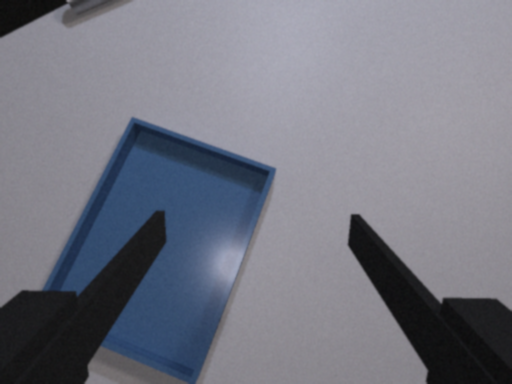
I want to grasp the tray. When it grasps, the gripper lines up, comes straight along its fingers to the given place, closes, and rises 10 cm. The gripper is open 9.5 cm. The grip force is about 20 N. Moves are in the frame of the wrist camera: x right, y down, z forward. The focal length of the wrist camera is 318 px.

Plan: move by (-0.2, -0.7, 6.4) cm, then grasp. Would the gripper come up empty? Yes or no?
Yes
